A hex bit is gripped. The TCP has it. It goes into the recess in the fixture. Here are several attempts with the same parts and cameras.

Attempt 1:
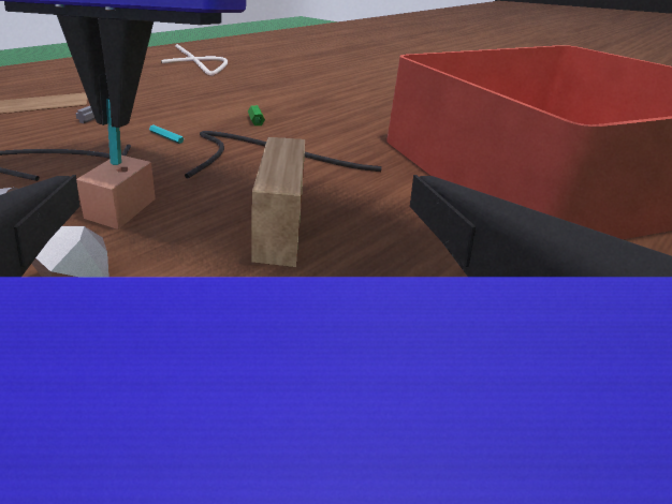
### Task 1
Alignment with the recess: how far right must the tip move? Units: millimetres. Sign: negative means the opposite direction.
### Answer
3.7
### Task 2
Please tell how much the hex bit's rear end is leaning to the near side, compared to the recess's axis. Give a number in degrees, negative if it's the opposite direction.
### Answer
-5
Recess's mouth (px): (123, 169)

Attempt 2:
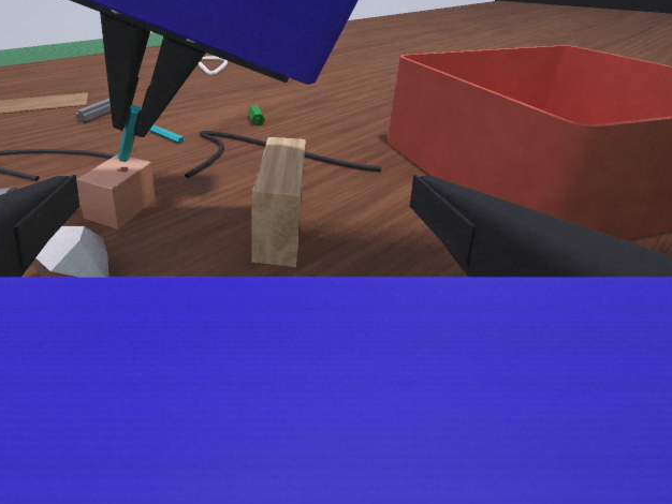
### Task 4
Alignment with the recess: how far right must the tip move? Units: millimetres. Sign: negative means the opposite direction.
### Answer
-1.0
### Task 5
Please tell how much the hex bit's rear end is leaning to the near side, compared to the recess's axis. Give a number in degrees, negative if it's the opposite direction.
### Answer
25
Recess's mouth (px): (123, 169)

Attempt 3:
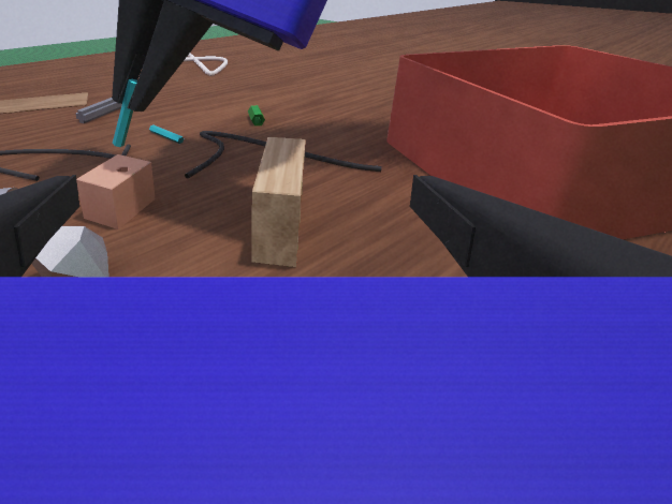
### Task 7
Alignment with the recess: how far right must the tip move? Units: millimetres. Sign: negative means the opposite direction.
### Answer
1.0
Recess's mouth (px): (123, 169)

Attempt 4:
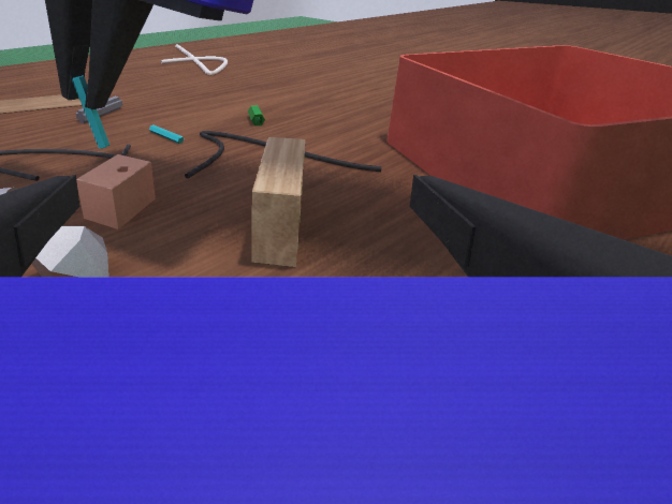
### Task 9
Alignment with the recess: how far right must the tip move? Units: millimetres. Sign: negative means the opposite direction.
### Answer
8.6
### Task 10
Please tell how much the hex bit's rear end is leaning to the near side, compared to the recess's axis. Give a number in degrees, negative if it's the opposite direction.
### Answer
-11
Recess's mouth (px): (123, 169)

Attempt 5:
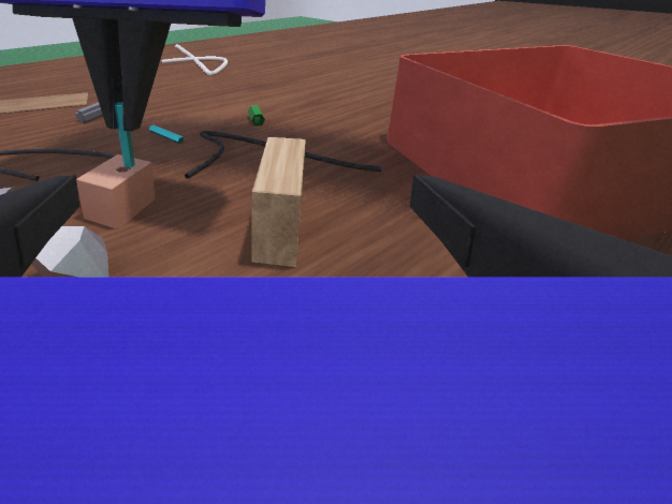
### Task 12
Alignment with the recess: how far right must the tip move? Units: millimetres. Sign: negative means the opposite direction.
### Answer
-4.0
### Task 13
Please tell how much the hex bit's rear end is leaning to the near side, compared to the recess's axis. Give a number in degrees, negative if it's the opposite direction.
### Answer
1
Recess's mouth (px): (123, 169)

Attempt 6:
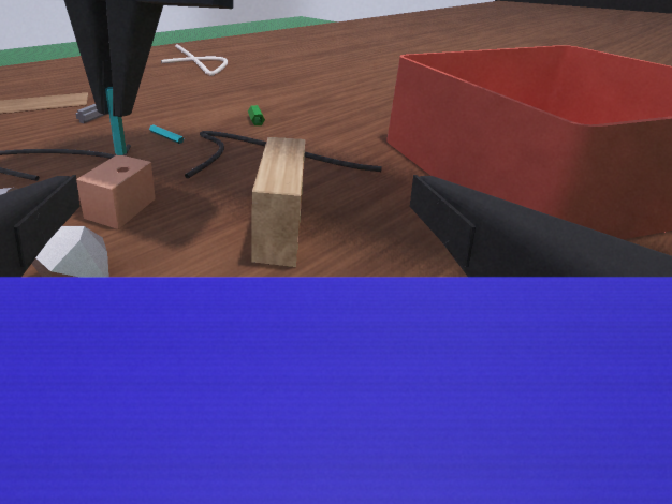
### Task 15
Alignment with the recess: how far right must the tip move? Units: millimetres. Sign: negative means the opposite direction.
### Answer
0.0
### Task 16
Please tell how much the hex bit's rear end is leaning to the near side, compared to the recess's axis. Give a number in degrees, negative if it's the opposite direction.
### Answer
0
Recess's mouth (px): (123, 169)

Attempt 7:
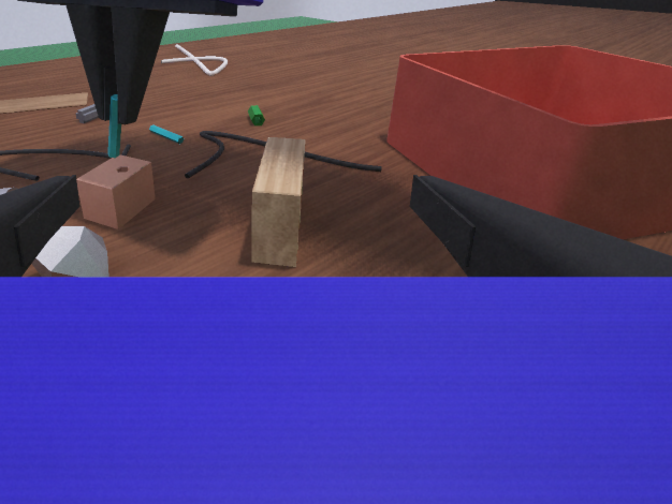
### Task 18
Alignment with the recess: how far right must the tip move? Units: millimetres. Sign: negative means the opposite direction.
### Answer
4.4
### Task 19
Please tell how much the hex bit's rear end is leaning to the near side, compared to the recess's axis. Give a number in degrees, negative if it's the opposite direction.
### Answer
13
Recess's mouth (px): (123, 169)

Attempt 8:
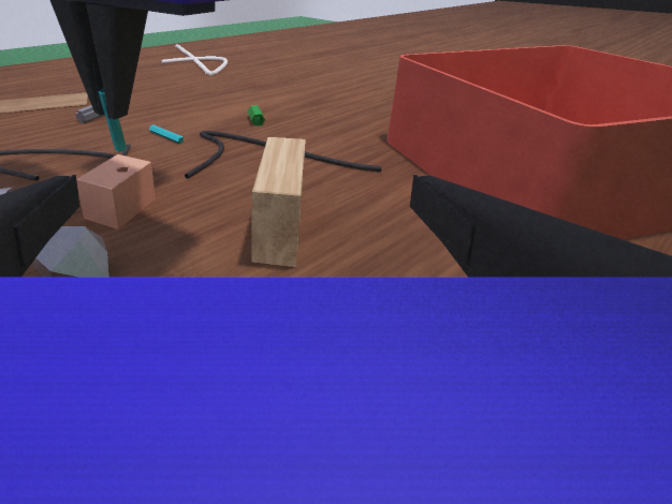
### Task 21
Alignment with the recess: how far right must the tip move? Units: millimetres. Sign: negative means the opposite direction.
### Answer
-0.4
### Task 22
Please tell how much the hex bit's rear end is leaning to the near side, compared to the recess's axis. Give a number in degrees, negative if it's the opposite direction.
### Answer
11
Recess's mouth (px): (123, 169)
